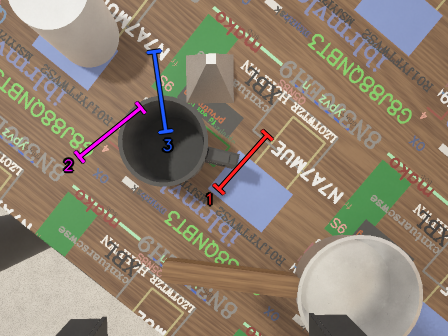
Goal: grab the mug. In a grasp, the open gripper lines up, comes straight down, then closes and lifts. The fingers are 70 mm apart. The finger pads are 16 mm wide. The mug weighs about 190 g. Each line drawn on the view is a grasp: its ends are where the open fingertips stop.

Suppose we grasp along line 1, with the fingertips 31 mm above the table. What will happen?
It slips out as the fingers close.
